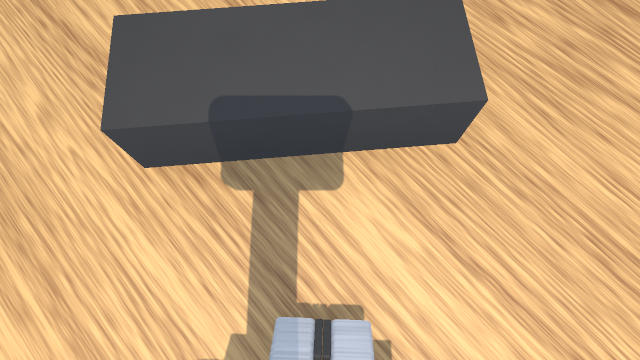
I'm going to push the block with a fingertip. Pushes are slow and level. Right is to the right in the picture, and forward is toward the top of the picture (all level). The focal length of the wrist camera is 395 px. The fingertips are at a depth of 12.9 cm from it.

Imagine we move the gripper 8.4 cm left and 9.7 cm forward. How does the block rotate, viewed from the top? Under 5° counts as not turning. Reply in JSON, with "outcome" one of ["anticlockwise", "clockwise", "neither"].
{"outcome": "clockwise"}

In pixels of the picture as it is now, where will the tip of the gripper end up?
[116, 80]

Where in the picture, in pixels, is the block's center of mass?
[295, 83]

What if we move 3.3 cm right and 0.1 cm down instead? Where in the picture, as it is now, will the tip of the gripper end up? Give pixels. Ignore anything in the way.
[424, 333]

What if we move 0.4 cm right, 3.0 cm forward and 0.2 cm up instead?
[334, 241]
